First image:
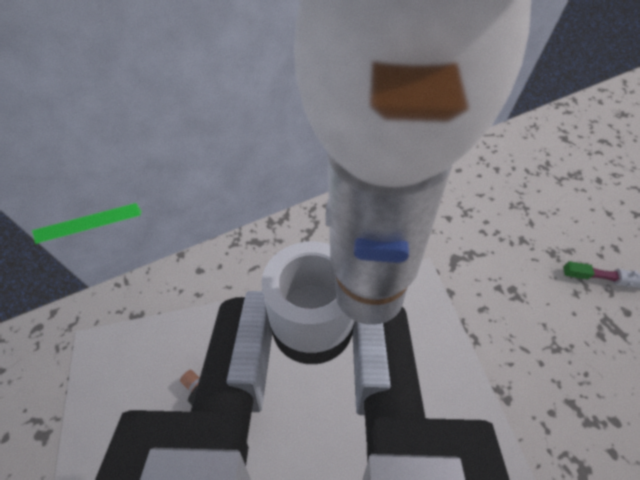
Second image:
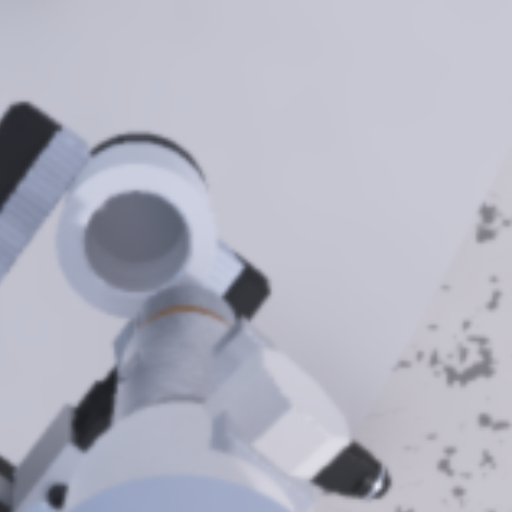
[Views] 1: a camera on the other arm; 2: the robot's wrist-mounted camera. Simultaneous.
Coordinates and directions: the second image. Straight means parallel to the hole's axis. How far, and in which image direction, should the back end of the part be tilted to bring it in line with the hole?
2.3° to the right
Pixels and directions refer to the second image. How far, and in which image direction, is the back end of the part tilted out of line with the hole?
2.3° to the left
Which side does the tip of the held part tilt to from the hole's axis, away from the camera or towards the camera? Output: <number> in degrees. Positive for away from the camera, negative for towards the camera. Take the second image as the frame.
-0.2
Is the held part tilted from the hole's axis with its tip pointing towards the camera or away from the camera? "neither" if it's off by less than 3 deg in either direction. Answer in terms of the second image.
neither
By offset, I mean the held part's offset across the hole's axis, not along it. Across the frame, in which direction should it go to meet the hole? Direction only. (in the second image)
left
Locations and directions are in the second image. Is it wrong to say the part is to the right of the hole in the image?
No
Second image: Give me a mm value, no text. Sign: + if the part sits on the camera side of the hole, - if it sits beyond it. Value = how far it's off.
-12.8
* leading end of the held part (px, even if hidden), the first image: (369, 294)
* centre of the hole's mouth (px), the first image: (310, 279)
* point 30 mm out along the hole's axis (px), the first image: (306, 184)
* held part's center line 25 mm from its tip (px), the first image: (379, 220)
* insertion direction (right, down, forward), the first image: [0.00, 0.64, 0.77]
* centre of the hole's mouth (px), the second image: (136, 243)
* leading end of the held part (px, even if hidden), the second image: (186, 331)
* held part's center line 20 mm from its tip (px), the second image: (185, 389)
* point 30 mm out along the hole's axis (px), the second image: (132, 318)
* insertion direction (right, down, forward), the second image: [-0.02, -0.20, 0.98]
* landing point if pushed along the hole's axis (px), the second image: (185, 324)
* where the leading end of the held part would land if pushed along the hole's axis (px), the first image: (368, 300)
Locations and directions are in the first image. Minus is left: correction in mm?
-13.7 mm
